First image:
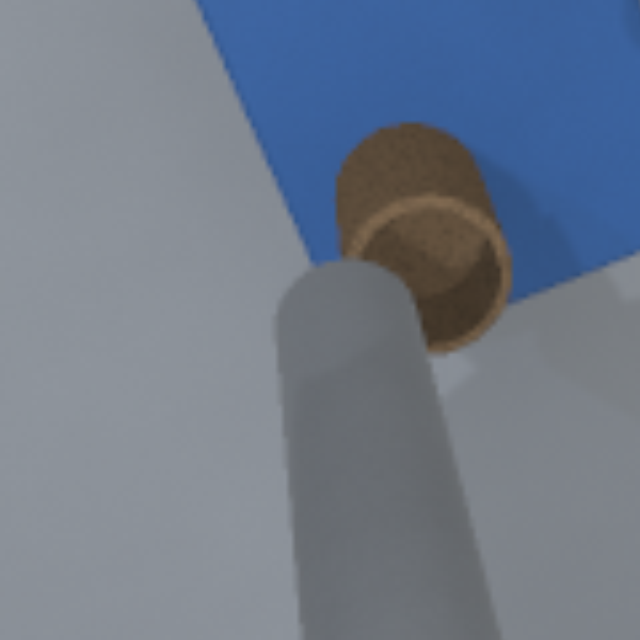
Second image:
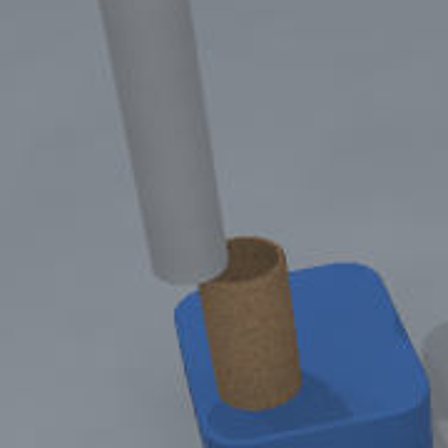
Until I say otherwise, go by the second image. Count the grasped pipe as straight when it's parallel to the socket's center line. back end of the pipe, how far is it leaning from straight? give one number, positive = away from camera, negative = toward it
-3.7°

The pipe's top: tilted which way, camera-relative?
Toward the camera.

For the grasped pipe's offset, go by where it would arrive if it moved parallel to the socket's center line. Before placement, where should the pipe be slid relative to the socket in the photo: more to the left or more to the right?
It should be slid more to the right.

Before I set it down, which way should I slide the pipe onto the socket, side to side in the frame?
Right

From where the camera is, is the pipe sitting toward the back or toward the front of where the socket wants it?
front
